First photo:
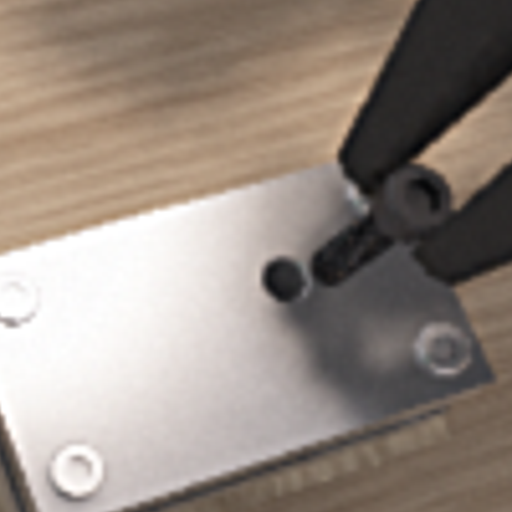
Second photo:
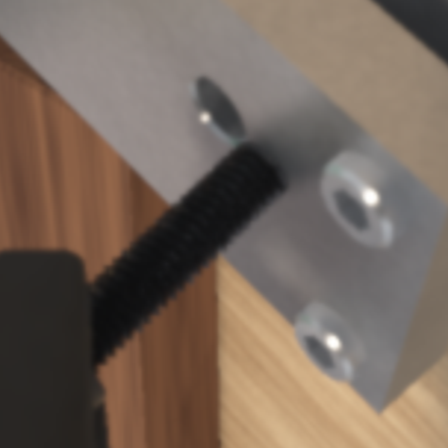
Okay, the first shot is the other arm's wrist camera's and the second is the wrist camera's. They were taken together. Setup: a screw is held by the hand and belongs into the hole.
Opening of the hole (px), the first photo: [285, 279]
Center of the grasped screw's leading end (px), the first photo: [327, 268]
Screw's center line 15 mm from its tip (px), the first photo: [386, 223]
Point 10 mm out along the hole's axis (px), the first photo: [312, 246]
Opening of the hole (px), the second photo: [217, 110]
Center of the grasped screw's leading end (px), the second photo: [264, 165]
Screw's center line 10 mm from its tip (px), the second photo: [163, 261]
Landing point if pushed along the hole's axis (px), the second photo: [268, 162]
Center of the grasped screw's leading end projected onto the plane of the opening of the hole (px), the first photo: [326, 269]
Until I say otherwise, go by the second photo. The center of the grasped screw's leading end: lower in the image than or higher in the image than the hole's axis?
Lower
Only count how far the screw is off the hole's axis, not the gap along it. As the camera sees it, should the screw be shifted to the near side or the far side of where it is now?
the far side
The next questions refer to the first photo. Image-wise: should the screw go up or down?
Down
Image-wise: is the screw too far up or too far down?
Too far up
